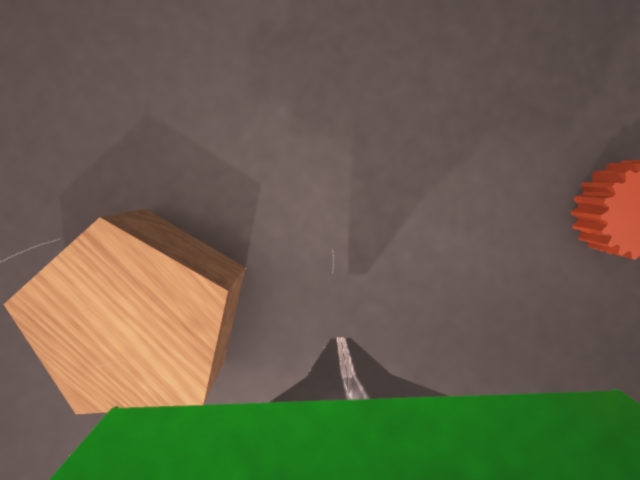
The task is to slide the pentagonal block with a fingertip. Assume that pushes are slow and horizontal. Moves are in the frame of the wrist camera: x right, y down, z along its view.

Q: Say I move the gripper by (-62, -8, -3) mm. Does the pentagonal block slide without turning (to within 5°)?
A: Yes.
